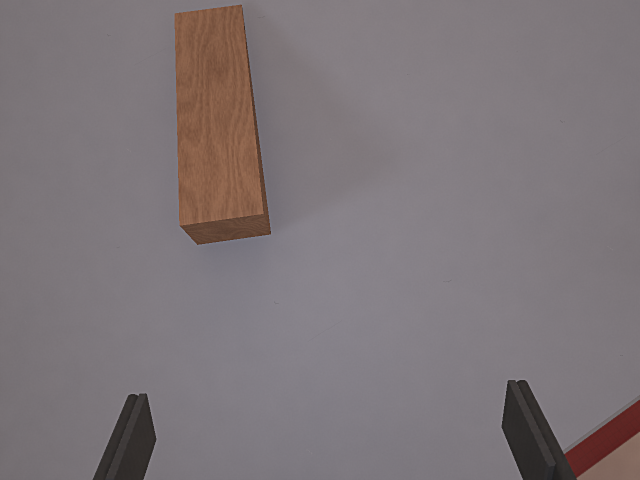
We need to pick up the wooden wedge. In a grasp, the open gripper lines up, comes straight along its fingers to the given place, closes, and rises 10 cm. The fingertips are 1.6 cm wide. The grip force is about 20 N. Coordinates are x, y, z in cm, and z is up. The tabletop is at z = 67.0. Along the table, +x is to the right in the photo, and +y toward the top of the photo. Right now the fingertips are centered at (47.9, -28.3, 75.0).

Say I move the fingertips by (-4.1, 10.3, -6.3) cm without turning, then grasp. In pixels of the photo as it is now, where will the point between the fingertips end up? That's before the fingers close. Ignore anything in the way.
(229, 148)

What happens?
It's held firmly, and lifts cleanly.

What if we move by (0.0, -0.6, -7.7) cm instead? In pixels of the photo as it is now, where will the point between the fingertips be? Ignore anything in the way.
(327, 417)

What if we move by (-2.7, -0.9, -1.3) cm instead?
(233, 439)

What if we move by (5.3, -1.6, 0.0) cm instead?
(532, 476)
